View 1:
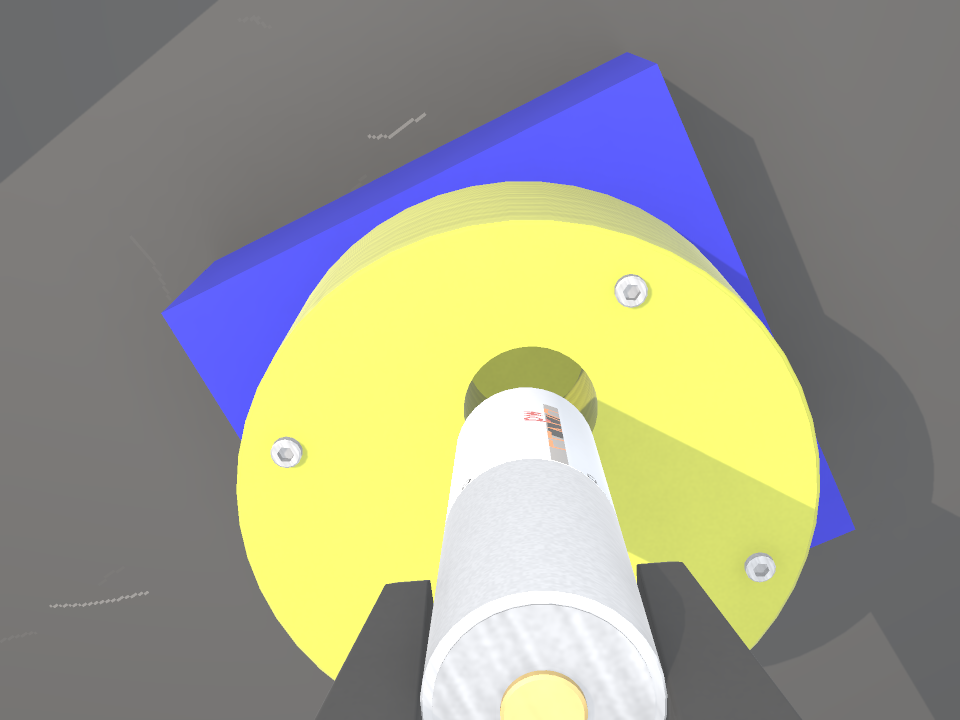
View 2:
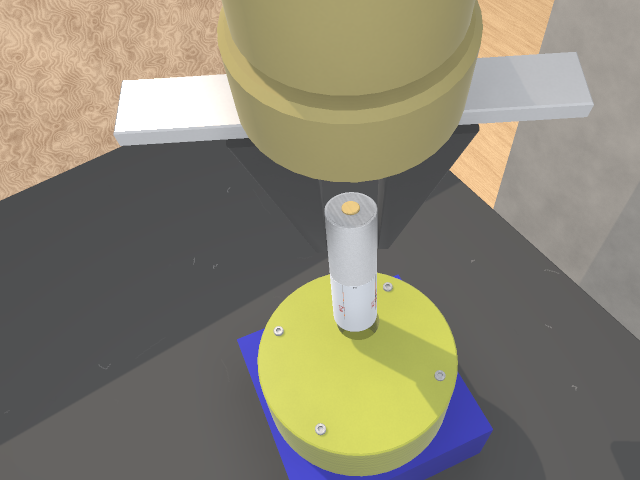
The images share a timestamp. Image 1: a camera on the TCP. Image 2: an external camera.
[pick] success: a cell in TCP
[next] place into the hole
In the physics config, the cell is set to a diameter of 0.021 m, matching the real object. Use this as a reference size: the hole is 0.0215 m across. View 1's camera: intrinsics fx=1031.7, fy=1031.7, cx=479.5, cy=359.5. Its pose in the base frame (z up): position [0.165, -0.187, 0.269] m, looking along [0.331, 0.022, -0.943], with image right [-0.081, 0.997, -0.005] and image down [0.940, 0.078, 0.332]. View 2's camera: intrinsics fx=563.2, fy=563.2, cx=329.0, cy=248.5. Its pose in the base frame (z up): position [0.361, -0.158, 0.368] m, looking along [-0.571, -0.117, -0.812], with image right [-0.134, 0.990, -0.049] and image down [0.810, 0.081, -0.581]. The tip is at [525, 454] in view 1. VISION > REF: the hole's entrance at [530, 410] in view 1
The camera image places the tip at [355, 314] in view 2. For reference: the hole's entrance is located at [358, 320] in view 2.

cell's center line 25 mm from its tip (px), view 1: [529, 514]
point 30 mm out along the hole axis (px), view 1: [540, 495]
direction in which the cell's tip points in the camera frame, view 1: [0.02, -0.22, 0.98]
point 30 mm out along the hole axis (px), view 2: [357, 289]
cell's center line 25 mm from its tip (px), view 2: [353, 281]
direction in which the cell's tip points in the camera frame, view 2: [0.06, 0.67, 0.74]
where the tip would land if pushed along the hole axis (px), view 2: [355, 325]
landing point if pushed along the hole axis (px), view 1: [523, 424]
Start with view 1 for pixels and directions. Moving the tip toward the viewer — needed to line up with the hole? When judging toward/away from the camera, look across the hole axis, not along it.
yes
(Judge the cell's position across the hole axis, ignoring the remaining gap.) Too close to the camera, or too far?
Too far.
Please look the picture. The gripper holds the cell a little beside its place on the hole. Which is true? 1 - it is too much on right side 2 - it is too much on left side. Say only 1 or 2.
2
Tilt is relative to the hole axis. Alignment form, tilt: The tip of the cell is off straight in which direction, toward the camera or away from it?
The tip is off straight by 7° away from the camera.
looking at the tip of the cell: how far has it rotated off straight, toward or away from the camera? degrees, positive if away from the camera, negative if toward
+7°
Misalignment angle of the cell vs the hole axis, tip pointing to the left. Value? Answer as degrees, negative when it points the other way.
0
